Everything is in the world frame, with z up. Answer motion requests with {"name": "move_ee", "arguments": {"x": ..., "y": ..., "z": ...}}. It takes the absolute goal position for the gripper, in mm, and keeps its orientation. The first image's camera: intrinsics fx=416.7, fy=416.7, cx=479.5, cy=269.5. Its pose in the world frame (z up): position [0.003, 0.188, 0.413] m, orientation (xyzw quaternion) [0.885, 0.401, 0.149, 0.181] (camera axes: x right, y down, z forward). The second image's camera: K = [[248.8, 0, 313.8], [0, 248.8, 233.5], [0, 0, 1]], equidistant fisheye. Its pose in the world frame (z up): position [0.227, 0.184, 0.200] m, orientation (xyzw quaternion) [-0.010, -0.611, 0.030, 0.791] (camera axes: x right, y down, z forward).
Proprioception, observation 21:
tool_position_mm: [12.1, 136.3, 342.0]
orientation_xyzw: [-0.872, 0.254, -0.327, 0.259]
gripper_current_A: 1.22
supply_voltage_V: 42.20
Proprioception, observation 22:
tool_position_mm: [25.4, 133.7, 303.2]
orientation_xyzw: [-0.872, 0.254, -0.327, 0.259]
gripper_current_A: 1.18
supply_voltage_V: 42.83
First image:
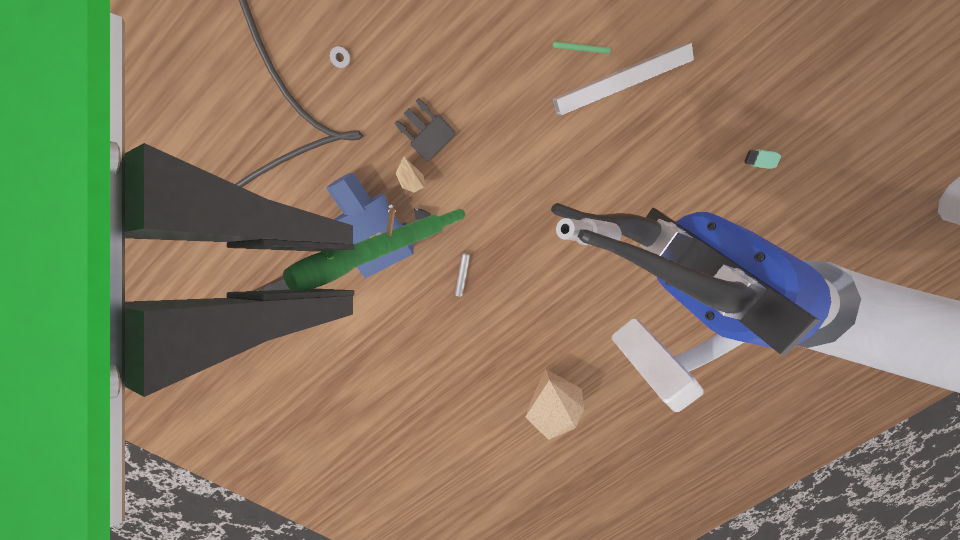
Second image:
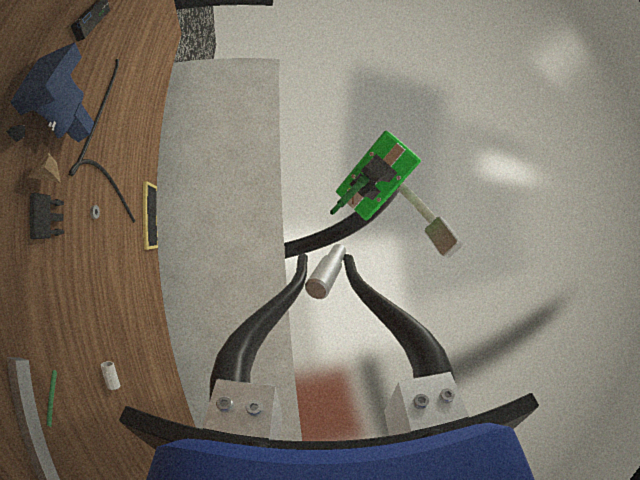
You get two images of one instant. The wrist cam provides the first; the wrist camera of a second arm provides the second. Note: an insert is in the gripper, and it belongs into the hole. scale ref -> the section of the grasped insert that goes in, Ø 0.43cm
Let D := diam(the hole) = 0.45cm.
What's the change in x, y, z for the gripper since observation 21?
[13.3, -2.6, -38.8]
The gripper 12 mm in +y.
{"name": "move_ee", "arguments": {"x": 25.4, "y": 145.7, "z": 303.2}}
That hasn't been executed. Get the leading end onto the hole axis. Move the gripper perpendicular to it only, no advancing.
{"name": "move_ee", "arguments": {"x": 31.3, "y": 143.9, "z": 317.8}}
